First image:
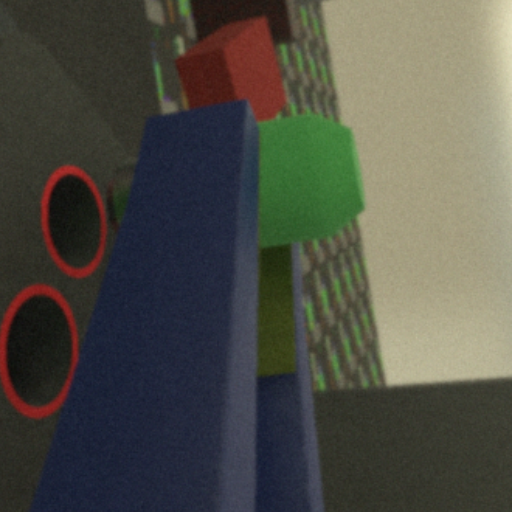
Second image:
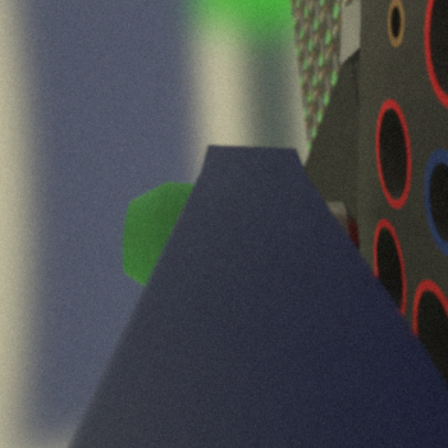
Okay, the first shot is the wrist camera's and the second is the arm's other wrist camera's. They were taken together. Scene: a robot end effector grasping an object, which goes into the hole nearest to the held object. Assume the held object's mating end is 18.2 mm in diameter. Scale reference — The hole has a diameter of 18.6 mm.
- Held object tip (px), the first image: [120, 207]
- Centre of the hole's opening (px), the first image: [75, 220]
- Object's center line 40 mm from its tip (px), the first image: [316, 175]
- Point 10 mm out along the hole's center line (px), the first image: [121, 213]
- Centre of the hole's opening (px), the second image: [388, 271]
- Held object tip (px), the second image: [353, 245]
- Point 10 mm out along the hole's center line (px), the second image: [342, 274]
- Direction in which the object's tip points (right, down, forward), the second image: [1.00, 0.05, 0.04]
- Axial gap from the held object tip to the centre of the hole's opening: 6.5 mm
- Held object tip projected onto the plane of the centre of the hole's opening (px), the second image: [382, 243]
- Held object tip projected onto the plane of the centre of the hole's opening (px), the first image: [91, 212]

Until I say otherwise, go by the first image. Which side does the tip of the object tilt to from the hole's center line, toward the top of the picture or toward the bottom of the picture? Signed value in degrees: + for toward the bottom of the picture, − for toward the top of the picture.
0

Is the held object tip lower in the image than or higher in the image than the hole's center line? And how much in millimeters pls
Higher, 1.2 mm

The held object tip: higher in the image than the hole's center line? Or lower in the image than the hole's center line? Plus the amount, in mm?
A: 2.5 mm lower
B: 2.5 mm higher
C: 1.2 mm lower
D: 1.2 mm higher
D

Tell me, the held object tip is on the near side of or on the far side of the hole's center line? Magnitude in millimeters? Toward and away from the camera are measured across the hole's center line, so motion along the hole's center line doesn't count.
Far side, 6.1 mm

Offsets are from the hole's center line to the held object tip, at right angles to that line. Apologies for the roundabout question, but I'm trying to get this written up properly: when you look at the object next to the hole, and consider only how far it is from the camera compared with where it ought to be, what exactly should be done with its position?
Move it closer to the camera

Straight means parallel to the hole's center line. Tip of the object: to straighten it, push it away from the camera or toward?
Away

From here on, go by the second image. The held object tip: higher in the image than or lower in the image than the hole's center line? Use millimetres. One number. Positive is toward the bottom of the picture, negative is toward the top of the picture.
-5.8

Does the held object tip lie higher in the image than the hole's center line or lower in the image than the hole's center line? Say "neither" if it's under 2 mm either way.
Higher
